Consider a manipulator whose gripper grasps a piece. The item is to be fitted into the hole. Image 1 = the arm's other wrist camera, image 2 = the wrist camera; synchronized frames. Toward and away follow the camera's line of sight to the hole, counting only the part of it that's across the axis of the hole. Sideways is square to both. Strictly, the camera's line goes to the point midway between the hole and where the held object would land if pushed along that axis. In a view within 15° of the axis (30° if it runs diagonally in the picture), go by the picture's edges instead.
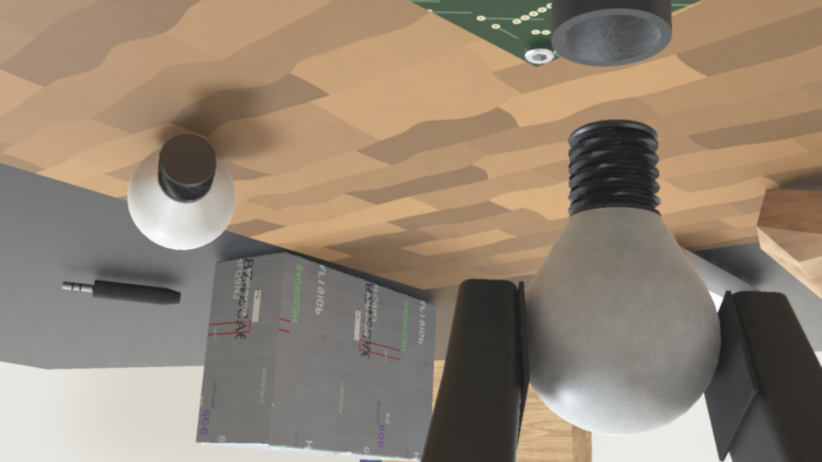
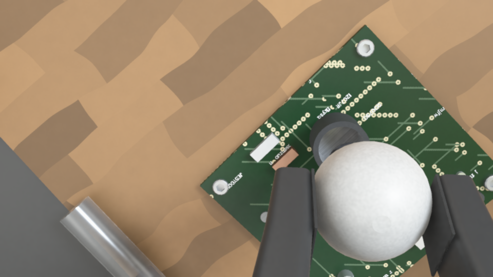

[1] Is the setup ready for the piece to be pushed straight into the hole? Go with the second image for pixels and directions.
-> Yes. It's lined up and straight, so guide it straight in.
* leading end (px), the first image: [612, 135]
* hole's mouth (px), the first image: [610, 39]
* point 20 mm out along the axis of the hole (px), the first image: [612, 155]
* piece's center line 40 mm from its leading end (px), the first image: [616, 394]
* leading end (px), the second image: [349, 163]
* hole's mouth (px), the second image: [341, 149]
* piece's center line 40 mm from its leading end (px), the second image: [376, 214]
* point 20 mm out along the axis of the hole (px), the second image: [351, 167]
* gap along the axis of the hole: 16.6 mm
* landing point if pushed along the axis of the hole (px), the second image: [341, 149]
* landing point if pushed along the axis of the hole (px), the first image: [611, 39]

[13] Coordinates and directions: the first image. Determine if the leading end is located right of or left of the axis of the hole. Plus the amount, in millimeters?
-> right, 0.1 mm
